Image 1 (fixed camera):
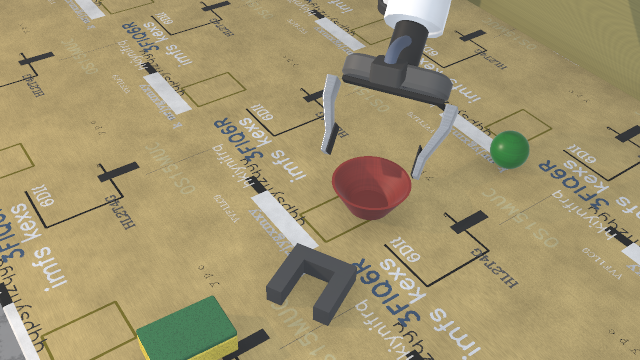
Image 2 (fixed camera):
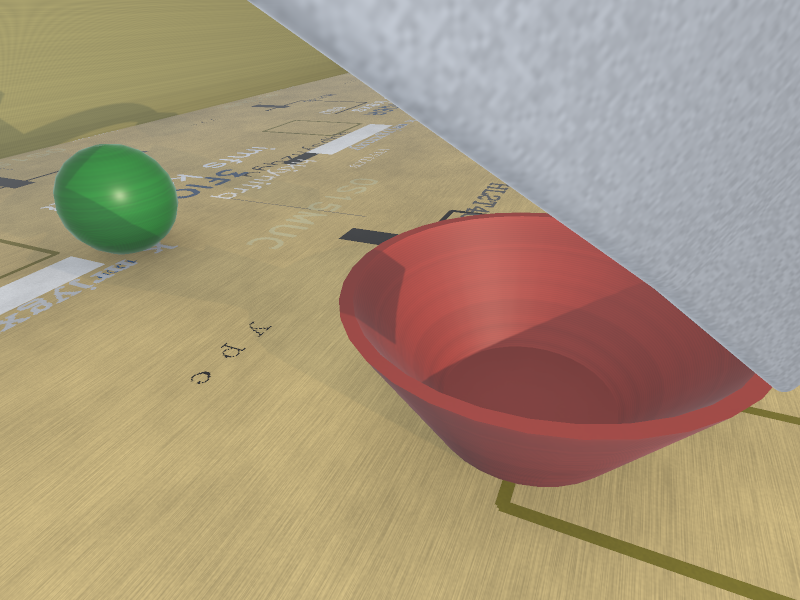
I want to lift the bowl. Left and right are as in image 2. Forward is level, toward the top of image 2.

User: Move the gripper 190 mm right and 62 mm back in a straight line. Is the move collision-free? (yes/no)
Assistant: yes
